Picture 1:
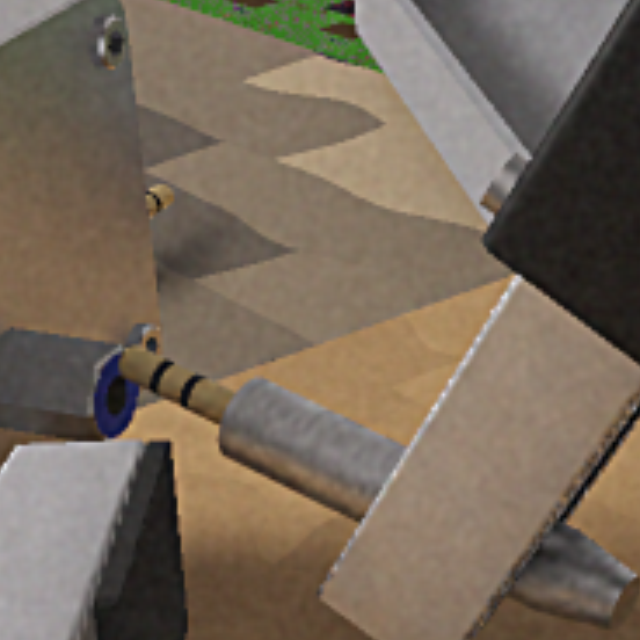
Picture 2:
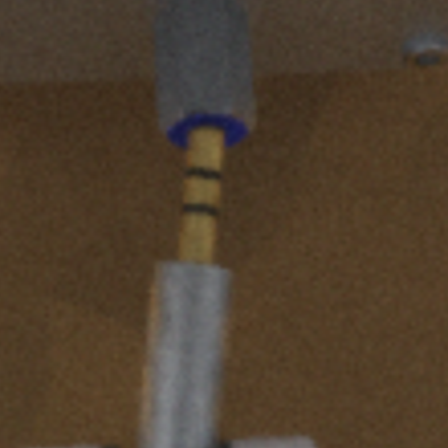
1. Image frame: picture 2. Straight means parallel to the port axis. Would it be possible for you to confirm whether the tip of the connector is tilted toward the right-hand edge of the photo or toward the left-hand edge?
It is tilted toward the right-hand edge.
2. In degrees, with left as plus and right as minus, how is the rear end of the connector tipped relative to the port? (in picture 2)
+8.9°
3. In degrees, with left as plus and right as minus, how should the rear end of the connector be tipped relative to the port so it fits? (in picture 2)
-8.9°
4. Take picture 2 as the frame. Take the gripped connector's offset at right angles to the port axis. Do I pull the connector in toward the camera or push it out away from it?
Push it out away from the camera, 4 mm.
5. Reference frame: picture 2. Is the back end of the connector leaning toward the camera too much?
No
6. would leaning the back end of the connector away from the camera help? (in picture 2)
no
